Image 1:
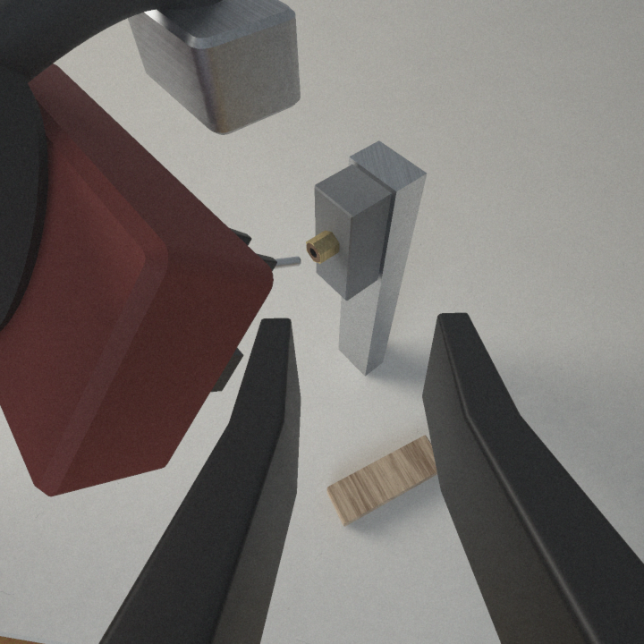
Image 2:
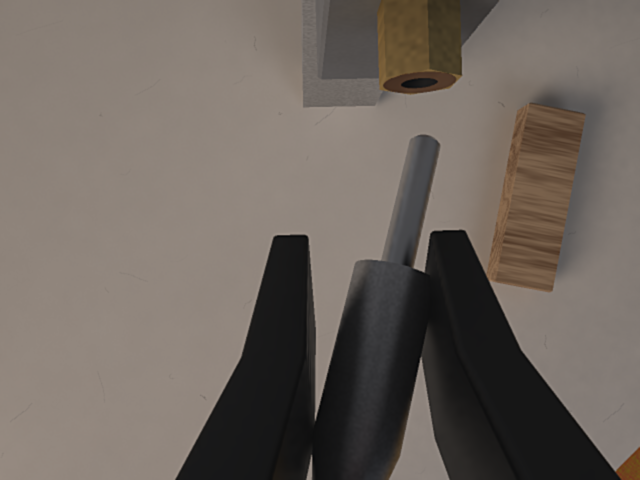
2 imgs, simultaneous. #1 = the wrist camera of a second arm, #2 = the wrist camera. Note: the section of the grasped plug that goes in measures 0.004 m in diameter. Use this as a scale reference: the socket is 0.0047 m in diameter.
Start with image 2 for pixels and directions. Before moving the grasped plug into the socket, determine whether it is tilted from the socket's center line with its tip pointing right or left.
Right
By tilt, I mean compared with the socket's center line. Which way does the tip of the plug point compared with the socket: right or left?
Right
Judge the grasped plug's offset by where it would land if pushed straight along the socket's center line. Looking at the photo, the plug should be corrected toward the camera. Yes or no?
No
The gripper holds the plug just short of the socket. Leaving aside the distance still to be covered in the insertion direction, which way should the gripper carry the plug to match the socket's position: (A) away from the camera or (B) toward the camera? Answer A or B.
A
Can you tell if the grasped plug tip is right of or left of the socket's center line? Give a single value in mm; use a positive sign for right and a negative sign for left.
0.6
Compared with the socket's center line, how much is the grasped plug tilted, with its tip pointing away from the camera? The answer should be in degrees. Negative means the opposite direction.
18
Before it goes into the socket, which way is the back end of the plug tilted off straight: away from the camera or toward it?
The back end is tilted 18° toward the camera.
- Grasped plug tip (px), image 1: [299, 260]
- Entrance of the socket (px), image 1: [313, 252]
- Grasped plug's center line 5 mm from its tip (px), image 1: [288, 262]
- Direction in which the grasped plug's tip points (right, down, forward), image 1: [0.90, -0.17, 0.40]
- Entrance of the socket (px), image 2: [419, 83]
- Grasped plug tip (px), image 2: [425, 140]
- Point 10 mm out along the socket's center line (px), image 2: [421, 160]
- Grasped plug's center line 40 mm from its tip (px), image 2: [350, 464]
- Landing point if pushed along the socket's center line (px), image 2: [424, 80]
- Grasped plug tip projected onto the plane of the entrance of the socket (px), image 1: [313, 252]
